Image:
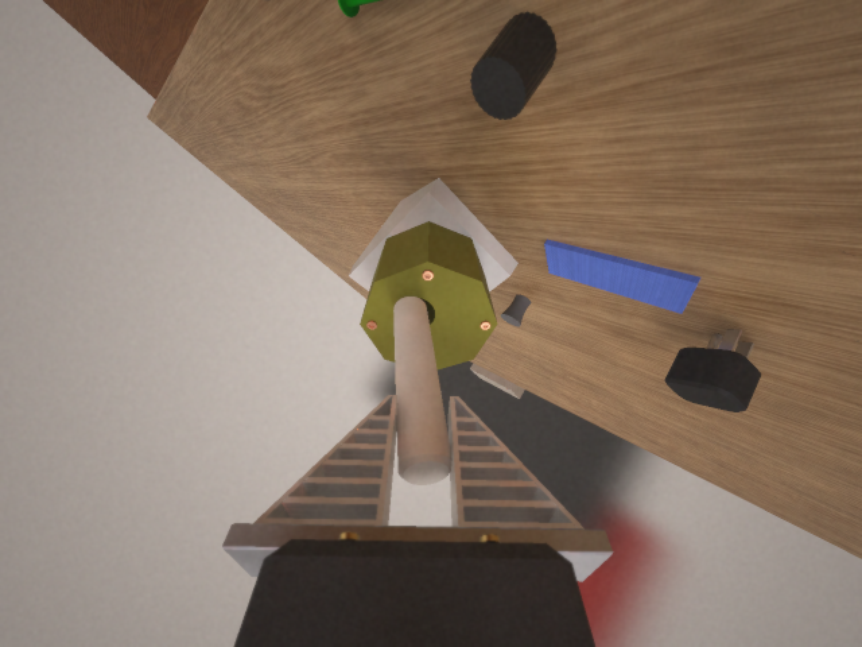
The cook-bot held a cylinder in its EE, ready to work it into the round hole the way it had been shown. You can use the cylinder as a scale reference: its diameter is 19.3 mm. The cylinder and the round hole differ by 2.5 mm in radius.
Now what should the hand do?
Tilt the cylinder's back end 6° left, pivoting on its tip. Shift the cylinder 3.4 mm right and 6.3 mm to the far side. Then guide it straight in.
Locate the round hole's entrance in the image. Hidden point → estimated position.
[415, 314]
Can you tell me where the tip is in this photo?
[410, 308]
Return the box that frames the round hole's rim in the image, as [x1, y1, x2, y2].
[395, 297, 435, 329]
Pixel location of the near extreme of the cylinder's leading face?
[410, 297]
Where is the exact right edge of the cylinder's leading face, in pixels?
[423, 308]
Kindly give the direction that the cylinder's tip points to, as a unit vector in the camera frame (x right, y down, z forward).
[-0.11, -0.61, 0.79]
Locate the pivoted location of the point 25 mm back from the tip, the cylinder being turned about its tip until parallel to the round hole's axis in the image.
[407, 336]
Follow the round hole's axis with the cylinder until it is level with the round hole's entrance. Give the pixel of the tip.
[410, 305]
